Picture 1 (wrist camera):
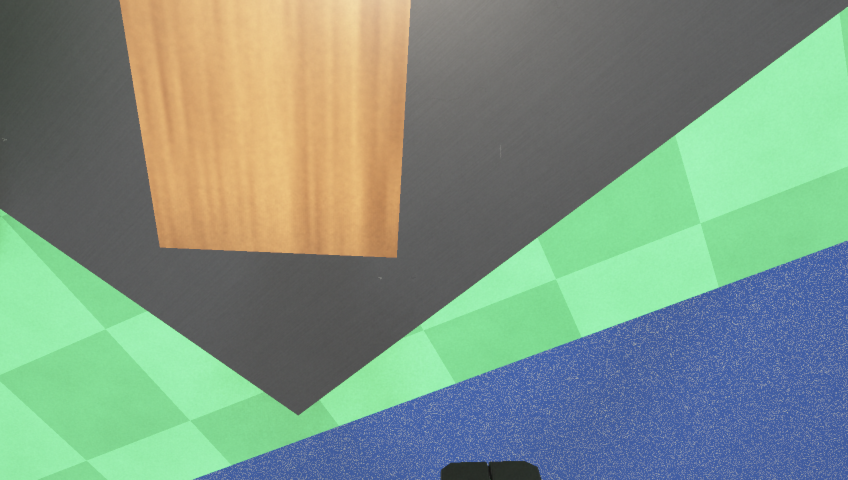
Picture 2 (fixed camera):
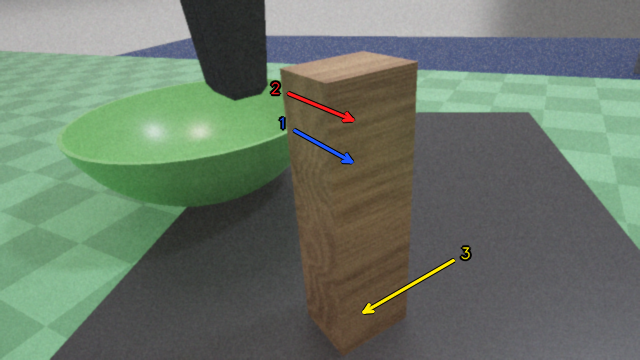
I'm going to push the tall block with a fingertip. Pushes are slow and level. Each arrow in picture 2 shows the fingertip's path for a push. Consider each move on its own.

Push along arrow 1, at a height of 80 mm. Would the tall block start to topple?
Yes.

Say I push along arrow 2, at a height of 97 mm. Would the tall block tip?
Yes
